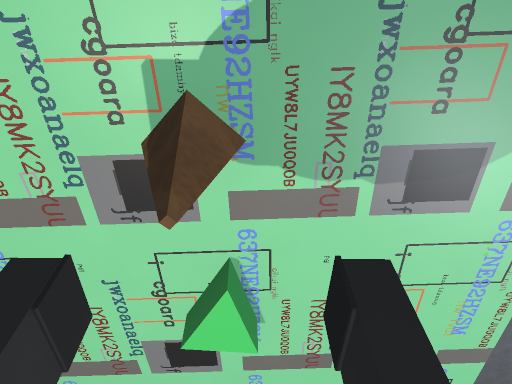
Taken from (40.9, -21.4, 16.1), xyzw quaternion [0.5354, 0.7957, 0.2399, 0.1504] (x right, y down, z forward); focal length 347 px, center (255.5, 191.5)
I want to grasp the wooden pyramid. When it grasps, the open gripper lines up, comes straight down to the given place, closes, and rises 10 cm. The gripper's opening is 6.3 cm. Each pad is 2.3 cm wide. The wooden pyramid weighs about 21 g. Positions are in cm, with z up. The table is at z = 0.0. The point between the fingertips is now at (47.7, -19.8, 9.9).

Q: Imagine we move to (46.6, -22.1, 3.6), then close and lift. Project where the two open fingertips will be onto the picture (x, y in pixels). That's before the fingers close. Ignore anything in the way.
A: (92, 122) and (259, 125)

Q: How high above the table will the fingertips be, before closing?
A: 3.6 cm

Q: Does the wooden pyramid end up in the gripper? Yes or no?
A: No
